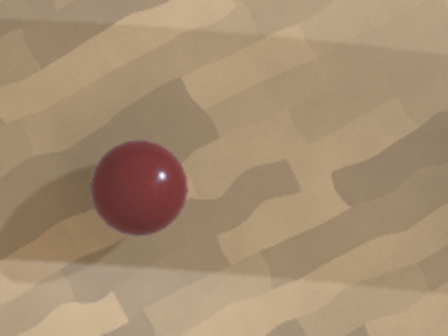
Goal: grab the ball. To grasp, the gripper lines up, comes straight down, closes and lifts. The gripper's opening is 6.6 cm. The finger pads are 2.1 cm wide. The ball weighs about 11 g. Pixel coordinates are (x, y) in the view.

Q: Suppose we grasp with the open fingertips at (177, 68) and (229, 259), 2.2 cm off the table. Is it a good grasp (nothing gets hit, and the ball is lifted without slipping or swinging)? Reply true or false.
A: false
